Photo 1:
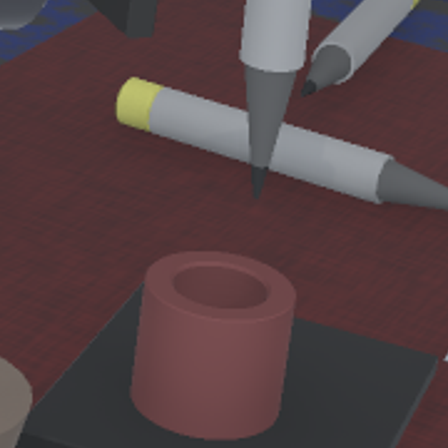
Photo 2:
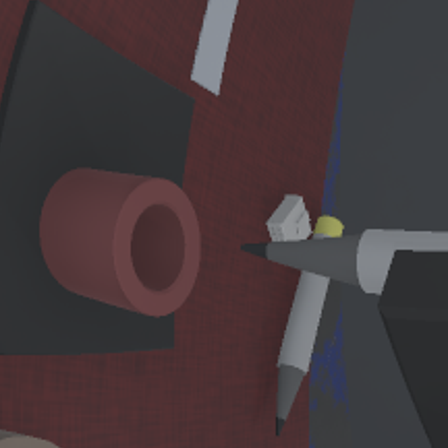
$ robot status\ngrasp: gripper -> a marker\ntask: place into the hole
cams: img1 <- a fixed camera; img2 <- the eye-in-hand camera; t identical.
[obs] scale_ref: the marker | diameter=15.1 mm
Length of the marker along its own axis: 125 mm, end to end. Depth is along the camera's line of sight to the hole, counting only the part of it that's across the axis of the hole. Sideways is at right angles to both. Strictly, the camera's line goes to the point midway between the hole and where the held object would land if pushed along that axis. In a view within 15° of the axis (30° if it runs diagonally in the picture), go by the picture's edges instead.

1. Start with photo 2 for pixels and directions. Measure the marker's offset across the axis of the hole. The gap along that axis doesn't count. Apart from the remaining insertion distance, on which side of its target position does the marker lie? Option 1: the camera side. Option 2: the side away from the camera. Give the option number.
2
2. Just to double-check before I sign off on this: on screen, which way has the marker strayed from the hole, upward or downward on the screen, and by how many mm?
Upward, 3.6 mm
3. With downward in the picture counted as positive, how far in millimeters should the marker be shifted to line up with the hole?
+3.6 mm
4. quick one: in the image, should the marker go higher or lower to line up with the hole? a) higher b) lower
b
